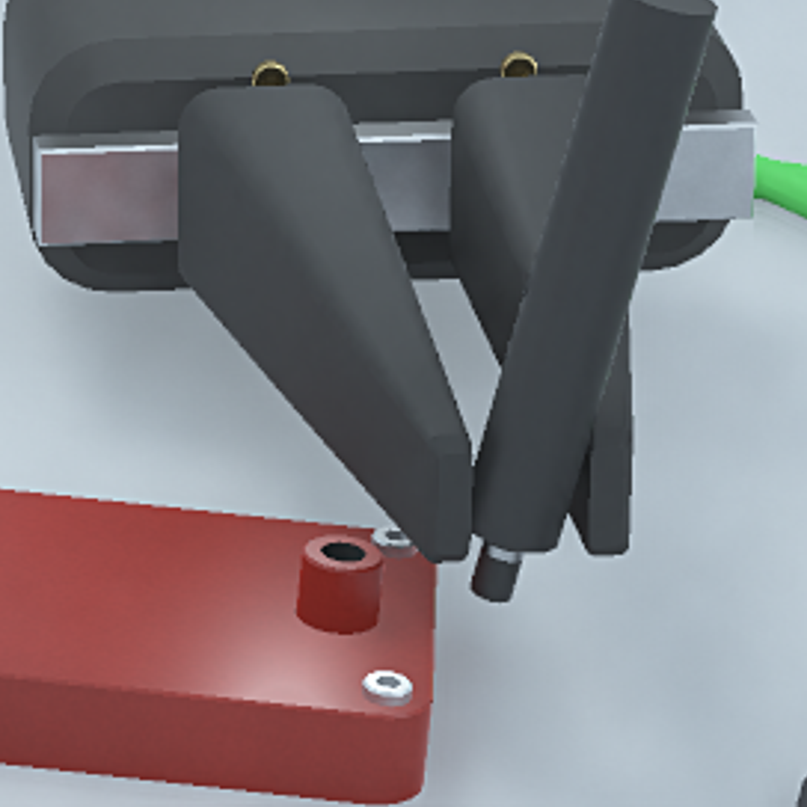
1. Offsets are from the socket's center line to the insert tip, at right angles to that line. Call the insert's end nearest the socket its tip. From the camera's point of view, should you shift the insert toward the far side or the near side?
The far side
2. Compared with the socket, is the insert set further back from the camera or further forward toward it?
Further forward
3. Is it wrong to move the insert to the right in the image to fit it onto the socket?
Yes
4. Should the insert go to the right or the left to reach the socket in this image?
The left
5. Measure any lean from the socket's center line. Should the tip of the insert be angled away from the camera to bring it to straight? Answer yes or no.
yes
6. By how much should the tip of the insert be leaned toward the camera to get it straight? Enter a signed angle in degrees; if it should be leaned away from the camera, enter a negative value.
-2°
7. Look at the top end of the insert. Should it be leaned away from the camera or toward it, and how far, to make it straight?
Toward the camera, 2 degrees
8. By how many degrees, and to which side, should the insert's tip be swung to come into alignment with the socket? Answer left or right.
9 degrees, right
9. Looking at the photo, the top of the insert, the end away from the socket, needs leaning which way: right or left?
left
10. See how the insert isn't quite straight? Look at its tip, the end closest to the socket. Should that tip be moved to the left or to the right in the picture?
Right
